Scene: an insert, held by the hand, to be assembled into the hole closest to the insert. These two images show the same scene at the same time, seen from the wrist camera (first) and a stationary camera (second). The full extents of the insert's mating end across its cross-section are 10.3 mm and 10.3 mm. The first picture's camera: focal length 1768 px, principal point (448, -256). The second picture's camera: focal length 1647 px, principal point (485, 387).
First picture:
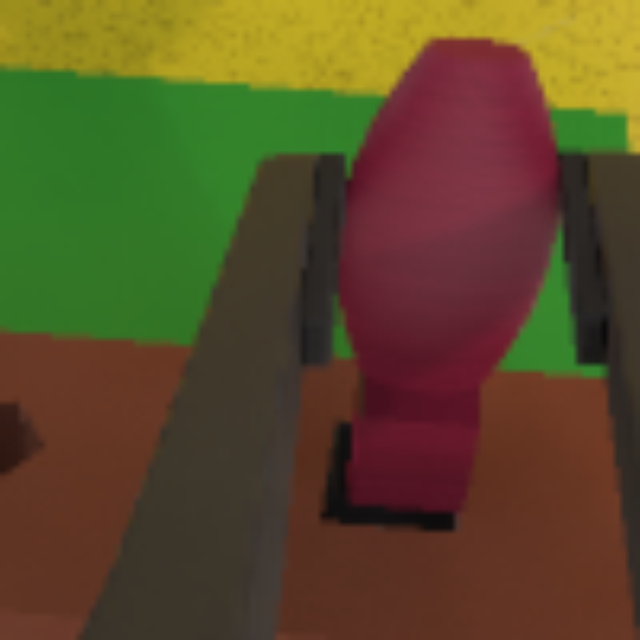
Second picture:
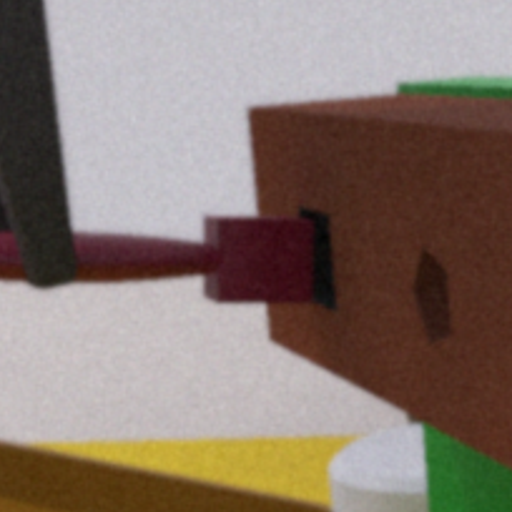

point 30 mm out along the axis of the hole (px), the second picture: (77, 288)

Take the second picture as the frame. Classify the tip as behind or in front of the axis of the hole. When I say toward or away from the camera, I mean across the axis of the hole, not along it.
behind

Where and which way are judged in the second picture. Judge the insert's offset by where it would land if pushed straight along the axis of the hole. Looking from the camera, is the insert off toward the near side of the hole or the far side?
Far side
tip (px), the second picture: (303, 259)
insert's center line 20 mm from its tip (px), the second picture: (142, 258)
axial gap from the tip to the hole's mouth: 1.5 mm
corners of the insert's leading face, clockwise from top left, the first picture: (356, 412), (459, 422), (459, 513), (350, 503)
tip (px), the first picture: (406, 462)
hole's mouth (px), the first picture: (394, 474)

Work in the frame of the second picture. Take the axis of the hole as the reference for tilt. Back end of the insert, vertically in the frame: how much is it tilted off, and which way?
7°, up

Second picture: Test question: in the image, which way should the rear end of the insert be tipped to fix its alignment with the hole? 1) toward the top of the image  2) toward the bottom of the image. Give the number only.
2

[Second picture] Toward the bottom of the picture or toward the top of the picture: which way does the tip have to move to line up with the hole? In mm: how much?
down, 0.1 mm
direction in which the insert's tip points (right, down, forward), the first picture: [-0.13, 0.86, 0.49]
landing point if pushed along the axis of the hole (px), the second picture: (314, 257)

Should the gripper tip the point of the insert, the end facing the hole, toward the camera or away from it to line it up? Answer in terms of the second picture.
Away from it

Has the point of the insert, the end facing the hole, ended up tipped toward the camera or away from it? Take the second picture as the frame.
Toward the camera
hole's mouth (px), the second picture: (317, 258)
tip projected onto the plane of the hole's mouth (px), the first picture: (405, 474)
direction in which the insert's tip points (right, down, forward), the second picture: [0.94, -0.02, 0.33]
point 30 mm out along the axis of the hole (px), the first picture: (408, 206)

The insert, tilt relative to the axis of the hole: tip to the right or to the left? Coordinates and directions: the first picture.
left
